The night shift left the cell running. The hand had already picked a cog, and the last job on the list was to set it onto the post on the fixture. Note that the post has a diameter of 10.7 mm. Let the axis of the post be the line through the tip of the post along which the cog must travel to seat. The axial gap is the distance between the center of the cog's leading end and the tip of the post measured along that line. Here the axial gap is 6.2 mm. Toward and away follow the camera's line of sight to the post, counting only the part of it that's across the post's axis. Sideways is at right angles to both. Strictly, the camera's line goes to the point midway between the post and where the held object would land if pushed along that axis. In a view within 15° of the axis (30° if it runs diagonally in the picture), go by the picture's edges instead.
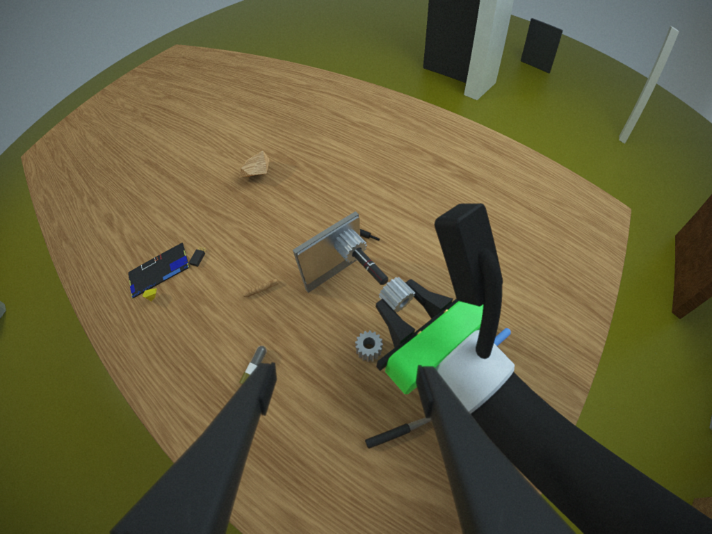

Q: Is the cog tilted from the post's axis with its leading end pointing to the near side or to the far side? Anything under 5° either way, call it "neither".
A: neither
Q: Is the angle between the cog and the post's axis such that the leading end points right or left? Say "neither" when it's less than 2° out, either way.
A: neither
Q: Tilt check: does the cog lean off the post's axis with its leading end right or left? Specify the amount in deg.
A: 0°
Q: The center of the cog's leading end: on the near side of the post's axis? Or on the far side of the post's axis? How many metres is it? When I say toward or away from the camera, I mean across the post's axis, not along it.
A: Hard to tell from this view: probably between 0.0030 m to the near side and 0.0090 m to the far side. A closer look or another angle would help.
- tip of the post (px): (385, 282)
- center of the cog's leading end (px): (389, 287)
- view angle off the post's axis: 70°
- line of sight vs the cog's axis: 71°
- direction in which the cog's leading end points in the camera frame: [-0.62, -0.66, 0.42]
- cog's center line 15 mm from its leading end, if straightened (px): (399, 298)
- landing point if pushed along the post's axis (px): (385, 283)
